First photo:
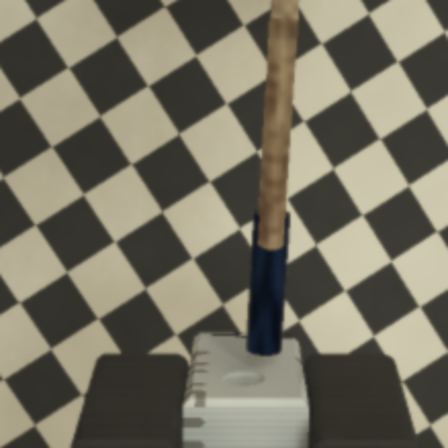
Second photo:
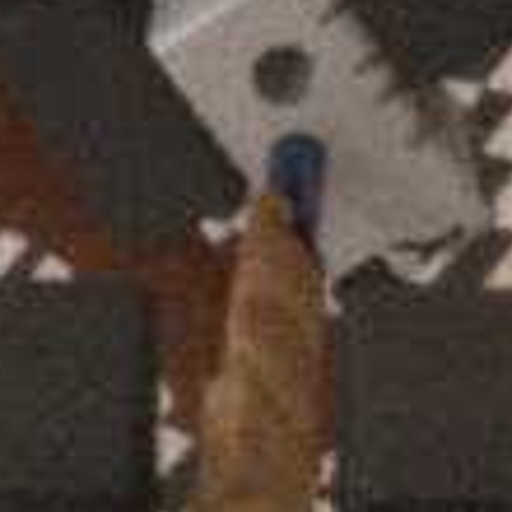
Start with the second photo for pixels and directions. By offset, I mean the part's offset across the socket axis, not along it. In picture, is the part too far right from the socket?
Yes

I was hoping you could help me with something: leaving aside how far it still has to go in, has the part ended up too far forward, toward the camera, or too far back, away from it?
back

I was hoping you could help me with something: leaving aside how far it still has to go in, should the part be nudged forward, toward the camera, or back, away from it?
forward

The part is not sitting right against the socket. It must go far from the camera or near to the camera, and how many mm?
Near to the camera, by 5 mm.

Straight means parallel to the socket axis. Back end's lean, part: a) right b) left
b

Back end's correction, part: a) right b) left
a
